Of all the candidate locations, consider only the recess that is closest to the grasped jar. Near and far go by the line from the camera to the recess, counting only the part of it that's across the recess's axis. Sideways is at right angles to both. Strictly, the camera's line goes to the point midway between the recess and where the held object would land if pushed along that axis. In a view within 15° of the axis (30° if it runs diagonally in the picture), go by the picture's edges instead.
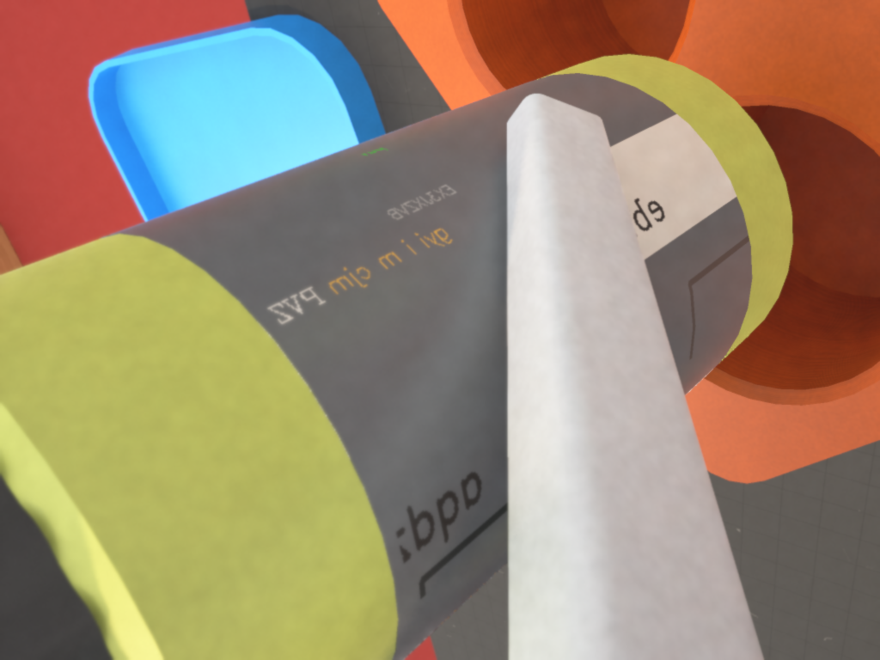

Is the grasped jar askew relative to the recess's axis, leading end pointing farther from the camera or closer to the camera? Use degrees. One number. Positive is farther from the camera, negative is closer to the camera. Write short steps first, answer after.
Leading end at (639, 214)
50 mm back along its center line: (412, 354)
If it were straight, that would be at (400, 343)
The difference has a component of 3.9 px closer to the camera
At about 5.15 px/mm, that's 3.9 / 5.15 = 0.8 mm
Its tail end leans asin(0.8 / 50) = 1° that way, so its leading end points farther from the camera
Answer: 1
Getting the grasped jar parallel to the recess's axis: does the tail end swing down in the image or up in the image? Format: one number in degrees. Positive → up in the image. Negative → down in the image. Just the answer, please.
2
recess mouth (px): (756, 259)
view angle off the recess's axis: 32°
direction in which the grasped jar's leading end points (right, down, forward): [0.66, -0.40, 0.63]
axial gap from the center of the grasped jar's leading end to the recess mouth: 20.5 mm
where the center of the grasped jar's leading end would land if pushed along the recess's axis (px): (706, 178)
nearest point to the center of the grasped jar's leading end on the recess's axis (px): (693, 303)
